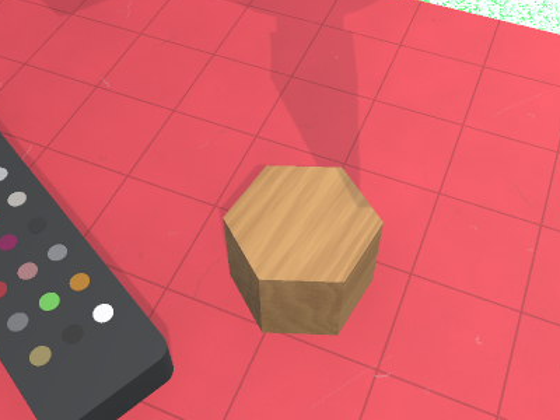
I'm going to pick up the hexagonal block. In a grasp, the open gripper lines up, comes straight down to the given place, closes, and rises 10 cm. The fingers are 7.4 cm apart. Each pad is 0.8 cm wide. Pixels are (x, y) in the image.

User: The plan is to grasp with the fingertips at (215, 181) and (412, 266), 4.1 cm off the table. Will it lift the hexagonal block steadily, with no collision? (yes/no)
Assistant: no
